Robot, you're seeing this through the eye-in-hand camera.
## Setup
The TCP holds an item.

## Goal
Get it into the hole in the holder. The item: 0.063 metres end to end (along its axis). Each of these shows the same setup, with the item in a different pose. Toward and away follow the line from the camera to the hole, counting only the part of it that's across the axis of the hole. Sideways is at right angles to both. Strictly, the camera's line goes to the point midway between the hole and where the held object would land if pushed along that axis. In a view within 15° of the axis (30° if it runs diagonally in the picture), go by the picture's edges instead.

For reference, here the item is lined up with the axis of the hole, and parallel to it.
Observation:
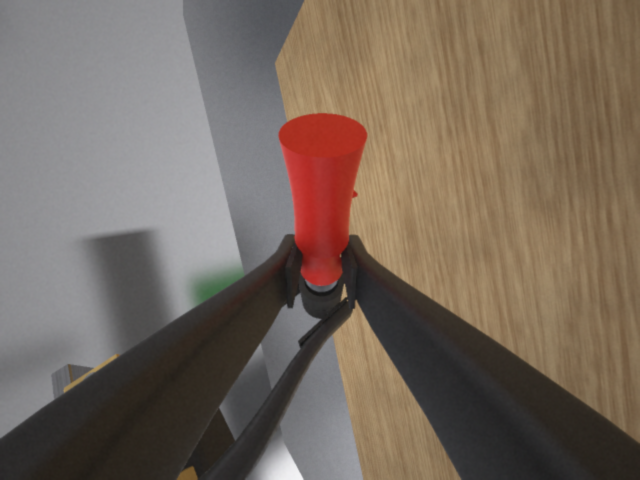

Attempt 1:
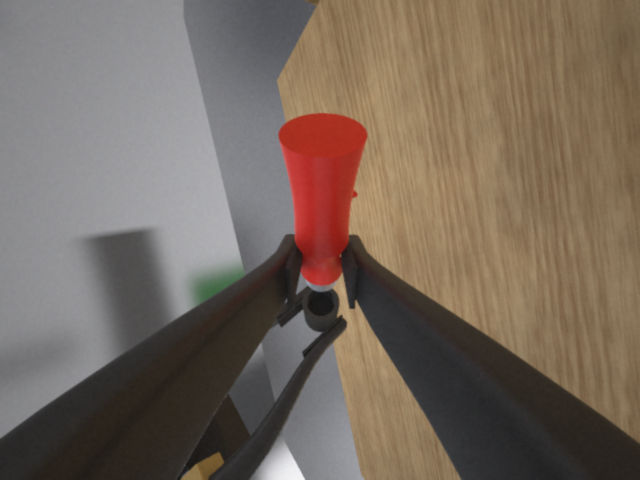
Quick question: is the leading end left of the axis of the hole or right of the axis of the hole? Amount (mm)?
Right, 0.2 mm
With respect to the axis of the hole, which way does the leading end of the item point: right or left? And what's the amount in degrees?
0°

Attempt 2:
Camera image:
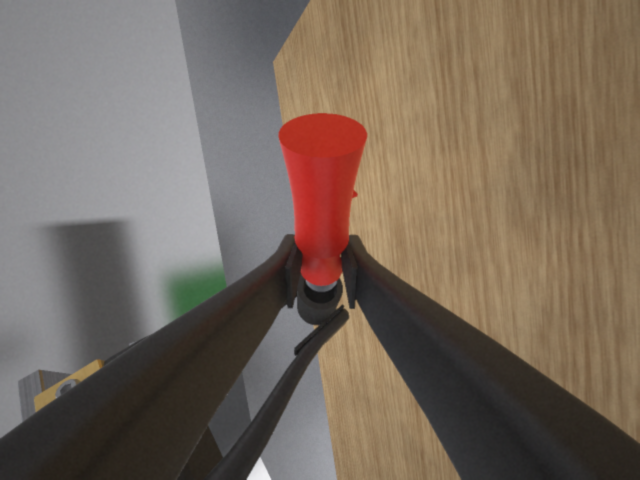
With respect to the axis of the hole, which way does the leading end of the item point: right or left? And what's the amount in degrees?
Right, 5°

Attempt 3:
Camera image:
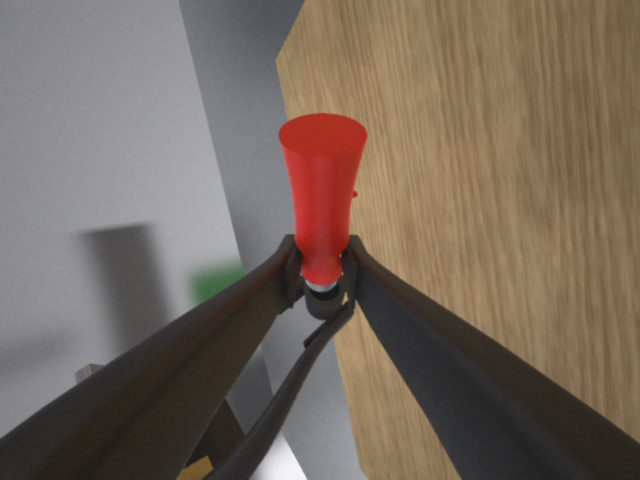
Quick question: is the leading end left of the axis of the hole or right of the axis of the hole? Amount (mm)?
Left, 1.8 mm
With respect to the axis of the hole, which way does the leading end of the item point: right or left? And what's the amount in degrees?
Right, 1°

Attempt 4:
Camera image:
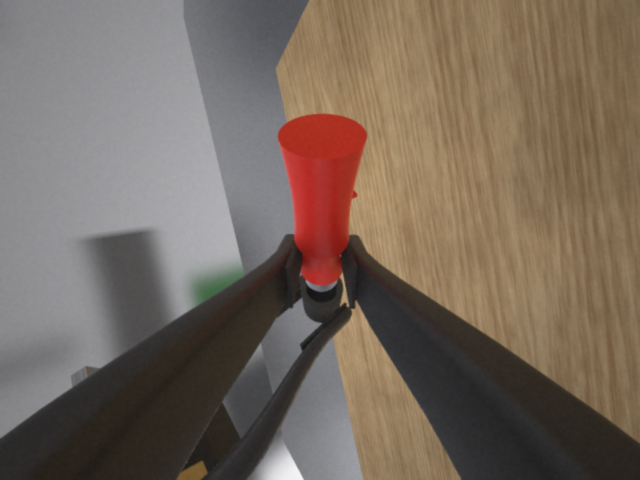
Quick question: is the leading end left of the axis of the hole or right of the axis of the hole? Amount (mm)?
Left, 0.2 mm
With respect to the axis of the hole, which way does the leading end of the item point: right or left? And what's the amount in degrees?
0°

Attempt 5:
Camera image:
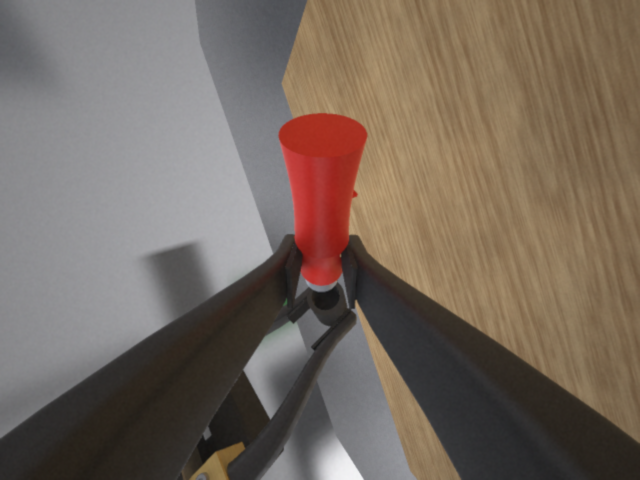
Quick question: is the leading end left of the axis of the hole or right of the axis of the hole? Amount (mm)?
Right, 1.7 mm
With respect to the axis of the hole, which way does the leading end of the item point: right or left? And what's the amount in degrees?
Left, 10°

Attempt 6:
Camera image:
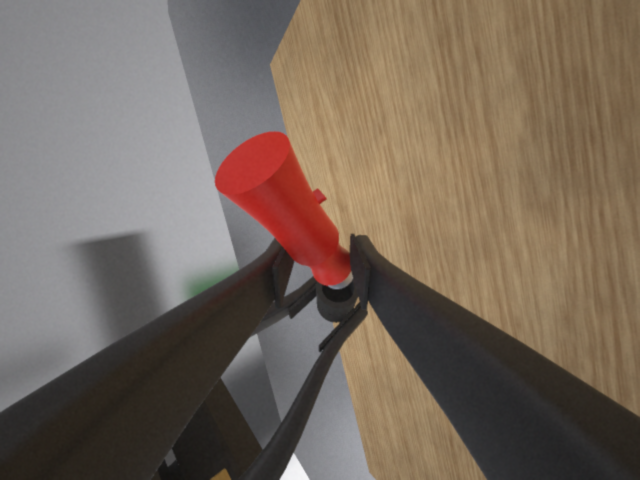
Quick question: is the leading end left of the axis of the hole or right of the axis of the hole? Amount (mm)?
Left, 0.6 mm
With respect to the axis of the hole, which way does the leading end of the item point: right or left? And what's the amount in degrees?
Right, 19°

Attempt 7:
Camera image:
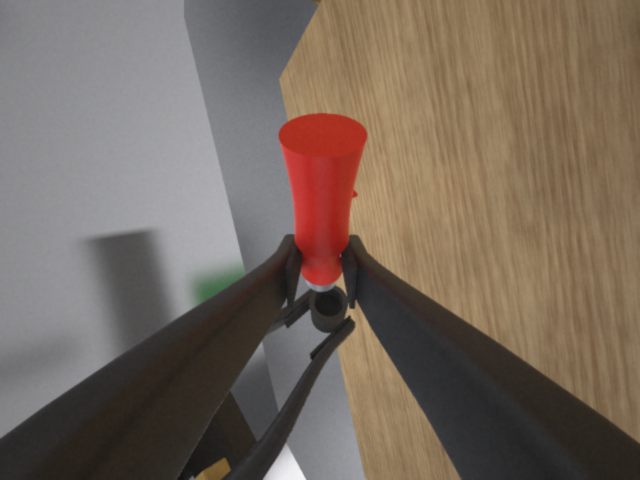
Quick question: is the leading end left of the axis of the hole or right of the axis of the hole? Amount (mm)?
Left, 4.0 mm
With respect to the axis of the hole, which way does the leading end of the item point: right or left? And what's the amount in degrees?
0°
